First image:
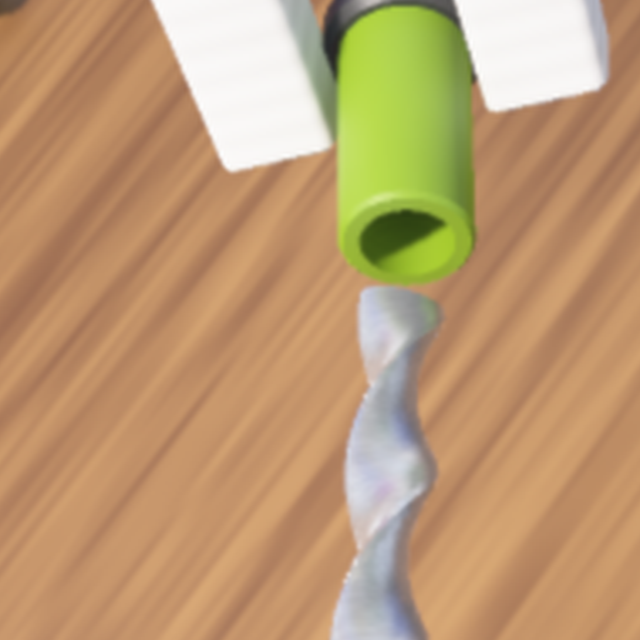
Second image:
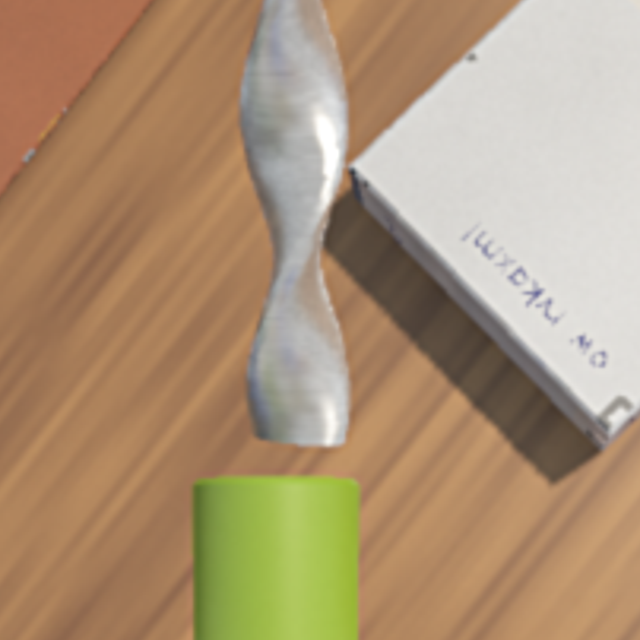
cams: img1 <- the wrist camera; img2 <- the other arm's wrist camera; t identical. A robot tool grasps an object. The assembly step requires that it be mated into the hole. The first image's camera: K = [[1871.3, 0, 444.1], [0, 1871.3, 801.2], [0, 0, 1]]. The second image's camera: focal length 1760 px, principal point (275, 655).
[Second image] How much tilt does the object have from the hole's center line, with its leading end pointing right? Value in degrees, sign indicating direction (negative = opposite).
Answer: 1

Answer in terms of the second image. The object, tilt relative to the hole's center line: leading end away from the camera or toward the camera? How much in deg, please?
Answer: 13 degrees away

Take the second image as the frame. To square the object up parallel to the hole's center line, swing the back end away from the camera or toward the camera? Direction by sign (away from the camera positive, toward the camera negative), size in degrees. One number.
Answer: 13

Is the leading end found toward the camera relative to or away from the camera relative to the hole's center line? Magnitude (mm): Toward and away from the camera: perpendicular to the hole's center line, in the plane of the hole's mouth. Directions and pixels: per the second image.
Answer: 4.0 mm away

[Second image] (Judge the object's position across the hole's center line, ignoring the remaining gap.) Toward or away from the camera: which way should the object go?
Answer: Toward the camera
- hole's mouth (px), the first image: (407, 243)
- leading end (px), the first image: (403, 304)
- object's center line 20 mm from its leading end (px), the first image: (392, 471)
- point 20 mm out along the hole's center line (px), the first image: (409, 446)
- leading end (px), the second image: (298, 439)
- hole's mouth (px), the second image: (275, 478)
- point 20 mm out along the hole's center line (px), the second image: (275, 180)
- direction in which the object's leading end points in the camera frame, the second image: [0.02, 0.96, 0.29]
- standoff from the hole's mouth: 2.8 mm
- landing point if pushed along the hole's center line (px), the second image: (298, 480)
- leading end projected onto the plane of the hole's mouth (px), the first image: (402, 277)

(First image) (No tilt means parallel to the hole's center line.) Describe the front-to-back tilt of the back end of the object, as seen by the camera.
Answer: Leaning toward the camera

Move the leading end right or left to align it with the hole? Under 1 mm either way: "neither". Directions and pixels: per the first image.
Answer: neither
